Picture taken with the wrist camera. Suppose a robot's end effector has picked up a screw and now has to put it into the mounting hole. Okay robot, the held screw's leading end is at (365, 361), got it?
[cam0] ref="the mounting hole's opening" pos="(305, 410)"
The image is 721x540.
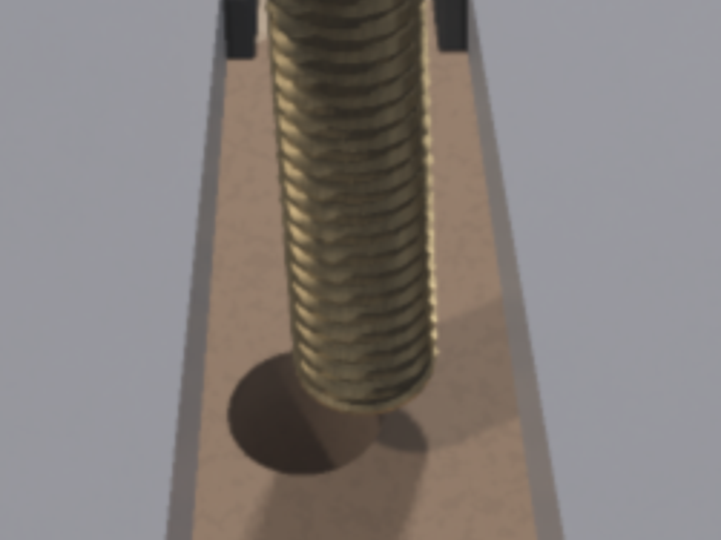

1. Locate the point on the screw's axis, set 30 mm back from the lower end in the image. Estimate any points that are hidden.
(350, 93)

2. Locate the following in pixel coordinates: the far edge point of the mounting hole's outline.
(302, 349)

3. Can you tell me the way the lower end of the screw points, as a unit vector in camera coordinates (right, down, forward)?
[0.05, 0.82, 0.57]

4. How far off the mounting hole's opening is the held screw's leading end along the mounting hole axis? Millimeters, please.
7.1 mm

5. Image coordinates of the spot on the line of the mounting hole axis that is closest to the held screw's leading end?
(301, 354)

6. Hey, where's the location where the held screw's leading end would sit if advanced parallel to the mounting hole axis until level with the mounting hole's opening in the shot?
(368, 418)

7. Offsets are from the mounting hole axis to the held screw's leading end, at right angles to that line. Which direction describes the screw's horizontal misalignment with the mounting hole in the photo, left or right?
Right

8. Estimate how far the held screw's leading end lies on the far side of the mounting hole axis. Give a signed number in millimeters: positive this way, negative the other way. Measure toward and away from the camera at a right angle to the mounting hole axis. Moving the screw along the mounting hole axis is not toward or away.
-1.2

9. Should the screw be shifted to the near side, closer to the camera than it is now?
No
